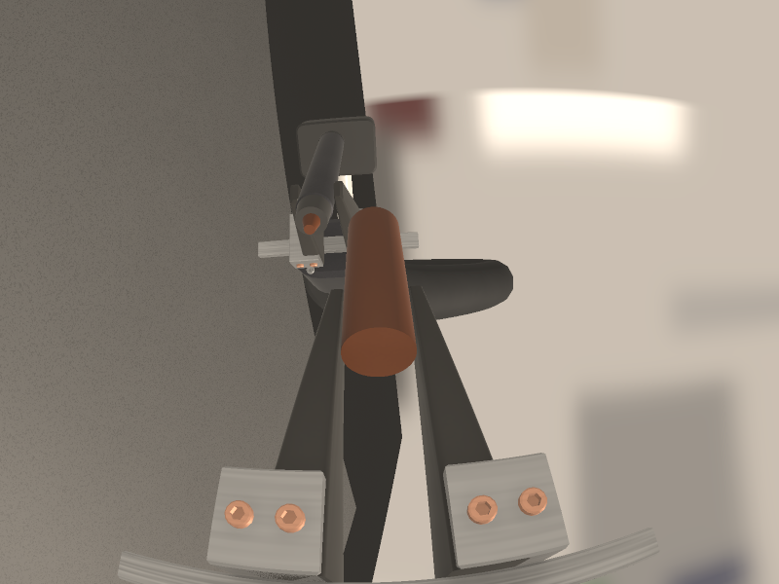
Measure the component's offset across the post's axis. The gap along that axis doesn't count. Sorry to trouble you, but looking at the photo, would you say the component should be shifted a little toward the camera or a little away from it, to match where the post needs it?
away

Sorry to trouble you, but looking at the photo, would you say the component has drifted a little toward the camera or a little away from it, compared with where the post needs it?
toward

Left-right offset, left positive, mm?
-23.0 mm

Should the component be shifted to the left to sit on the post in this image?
Yes

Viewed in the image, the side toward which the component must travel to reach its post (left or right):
Left
